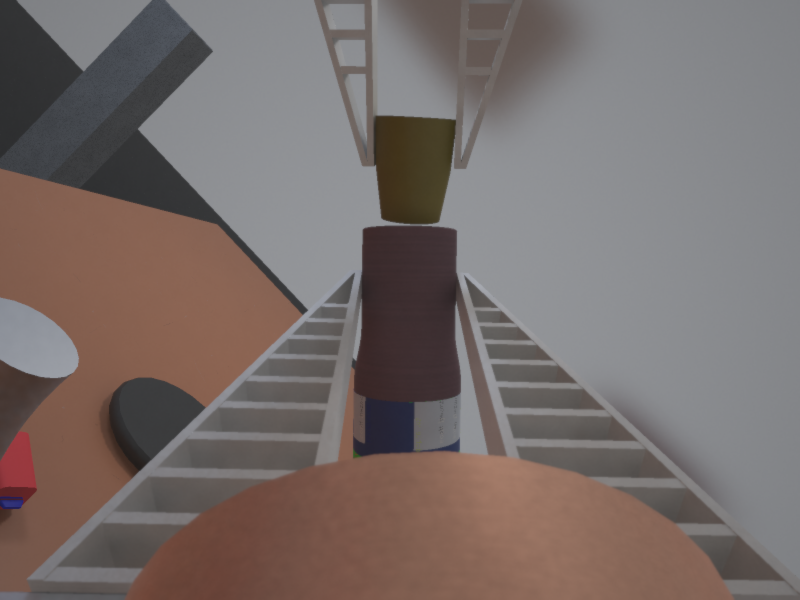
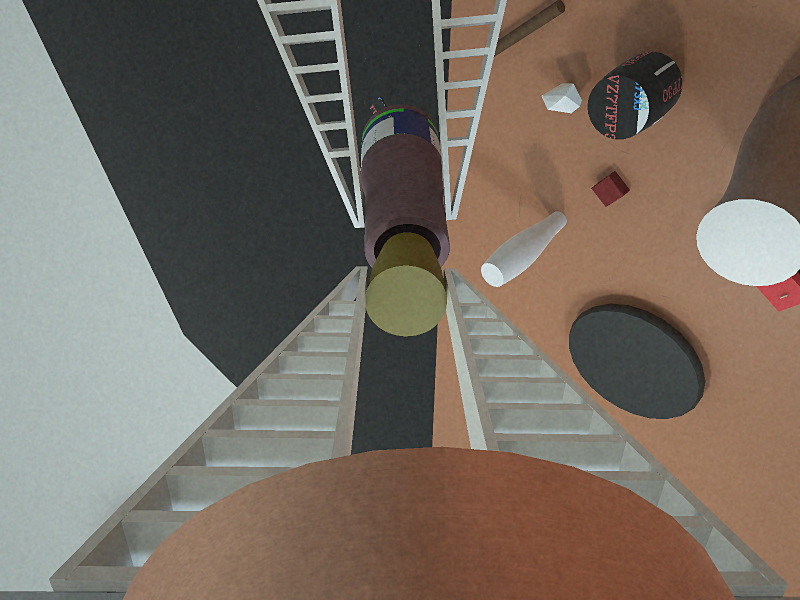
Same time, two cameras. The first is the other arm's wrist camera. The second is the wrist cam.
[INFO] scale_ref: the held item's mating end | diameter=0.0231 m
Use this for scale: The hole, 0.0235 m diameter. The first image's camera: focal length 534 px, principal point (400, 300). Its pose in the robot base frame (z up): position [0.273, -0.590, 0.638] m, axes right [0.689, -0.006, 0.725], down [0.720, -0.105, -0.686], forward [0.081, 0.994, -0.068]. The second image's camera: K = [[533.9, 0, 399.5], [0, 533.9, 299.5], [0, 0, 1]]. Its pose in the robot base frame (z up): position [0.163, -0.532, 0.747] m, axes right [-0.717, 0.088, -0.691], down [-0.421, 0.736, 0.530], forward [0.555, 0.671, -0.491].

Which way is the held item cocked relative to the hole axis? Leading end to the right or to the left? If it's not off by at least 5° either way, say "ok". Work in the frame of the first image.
ok
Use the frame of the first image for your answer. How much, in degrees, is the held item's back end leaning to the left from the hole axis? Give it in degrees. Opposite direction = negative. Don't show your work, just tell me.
-2
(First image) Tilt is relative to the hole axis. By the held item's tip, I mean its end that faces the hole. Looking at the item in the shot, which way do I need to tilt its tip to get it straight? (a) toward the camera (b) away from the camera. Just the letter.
a
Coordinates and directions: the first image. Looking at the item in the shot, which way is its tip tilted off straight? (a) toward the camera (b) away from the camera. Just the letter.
b
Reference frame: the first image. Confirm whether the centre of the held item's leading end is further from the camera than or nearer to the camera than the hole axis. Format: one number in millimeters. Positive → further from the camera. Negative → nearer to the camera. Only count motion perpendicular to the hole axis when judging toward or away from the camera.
0.0
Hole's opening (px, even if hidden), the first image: (409, 229)
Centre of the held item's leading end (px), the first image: (410, 219)
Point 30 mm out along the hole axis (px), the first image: (411, 133)
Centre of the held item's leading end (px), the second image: (407, 257)
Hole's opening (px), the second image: (407, 250)
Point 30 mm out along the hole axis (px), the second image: (411, 313)
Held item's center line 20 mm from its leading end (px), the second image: (406, 285)
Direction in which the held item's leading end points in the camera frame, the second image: [0.03, -0.51, 0.86]
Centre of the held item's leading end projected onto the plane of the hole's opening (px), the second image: (407, 250)
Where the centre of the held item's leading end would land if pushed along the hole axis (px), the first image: (410, 229)
